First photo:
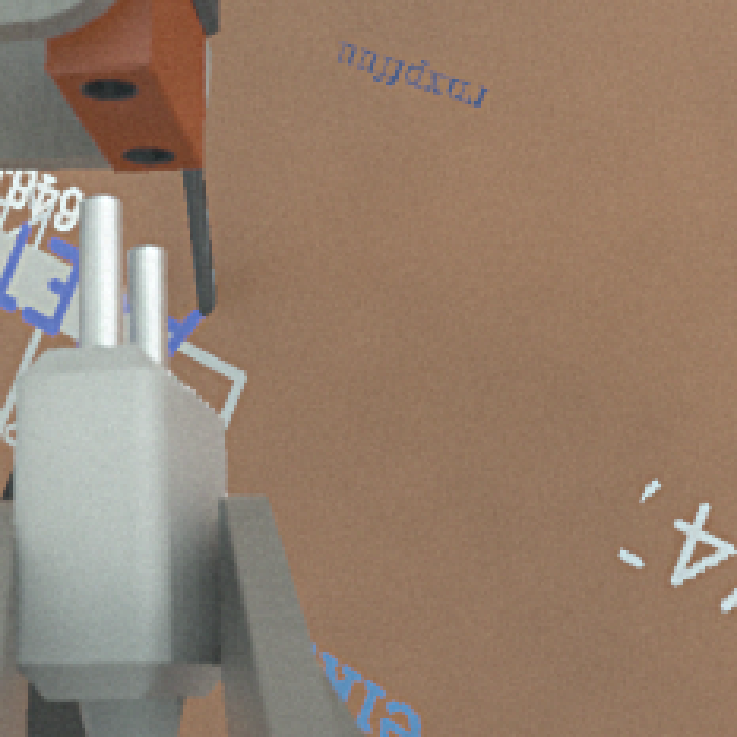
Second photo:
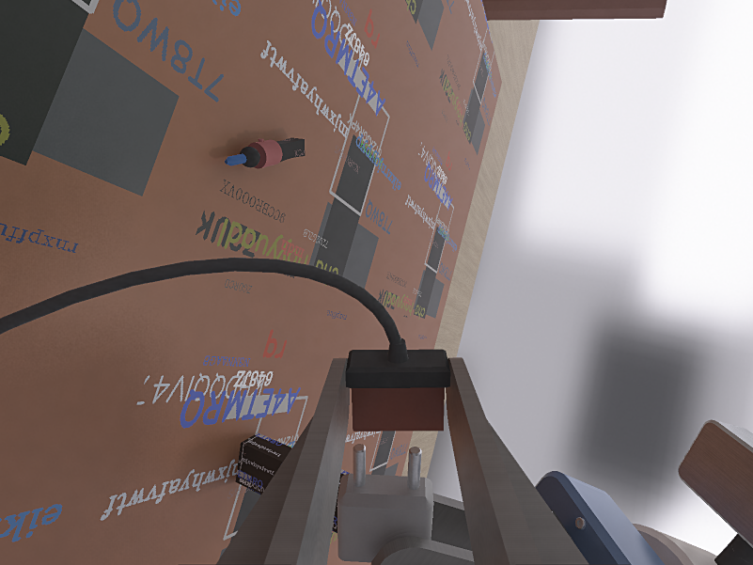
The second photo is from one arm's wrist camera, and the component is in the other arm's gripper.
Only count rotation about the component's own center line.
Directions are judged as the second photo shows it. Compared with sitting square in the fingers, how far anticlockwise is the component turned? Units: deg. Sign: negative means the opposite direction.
-15

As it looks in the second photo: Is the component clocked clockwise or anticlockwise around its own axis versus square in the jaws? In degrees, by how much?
Clockwise, 15°

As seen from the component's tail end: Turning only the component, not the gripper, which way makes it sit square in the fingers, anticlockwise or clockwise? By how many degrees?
Clockwise, 15°
